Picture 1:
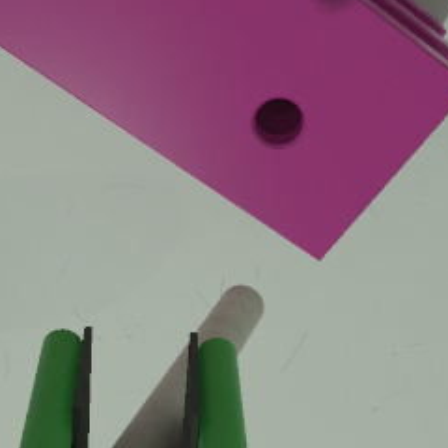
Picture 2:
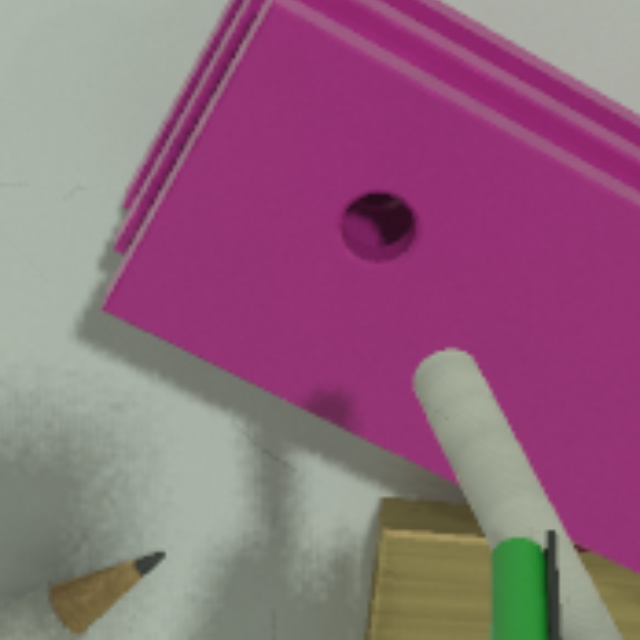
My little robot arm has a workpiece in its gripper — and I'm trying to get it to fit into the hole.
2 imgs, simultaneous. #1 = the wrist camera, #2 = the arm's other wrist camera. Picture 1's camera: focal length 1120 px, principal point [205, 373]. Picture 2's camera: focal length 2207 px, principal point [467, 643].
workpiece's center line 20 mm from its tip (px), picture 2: [521, 526]
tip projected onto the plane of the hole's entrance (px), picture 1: [243, 159]
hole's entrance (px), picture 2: [378, 230]
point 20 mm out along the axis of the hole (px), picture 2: [382, 317]
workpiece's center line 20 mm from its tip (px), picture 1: [198, 371]
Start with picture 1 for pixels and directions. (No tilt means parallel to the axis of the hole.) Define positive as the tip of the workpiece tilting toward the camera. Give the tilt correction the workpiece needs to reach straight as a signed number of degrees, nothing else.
10
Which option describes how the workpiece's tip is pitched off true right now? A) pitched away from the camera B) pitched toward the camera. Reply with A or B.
A
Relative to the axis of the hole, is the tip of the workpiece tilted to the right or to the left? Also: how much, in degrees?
13° right
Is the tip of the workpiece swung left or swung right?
It's swung right.
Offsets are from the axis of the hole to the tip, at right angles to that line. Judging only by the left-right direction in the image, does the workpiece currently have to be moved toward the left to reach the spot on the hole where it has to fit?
No
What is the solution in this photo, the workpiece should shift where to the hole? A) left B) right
B
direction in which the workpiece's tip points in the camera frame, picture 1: [0.26, -0.40, 0.88]
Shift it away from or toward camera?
Toward
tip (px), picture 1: [242, 306]
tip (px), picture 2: [445, 377]
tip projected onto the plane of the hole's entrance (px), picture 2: [425, 168]
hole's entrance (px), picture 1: [278, 123]
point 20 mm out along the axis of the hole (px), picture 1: [282, 176]
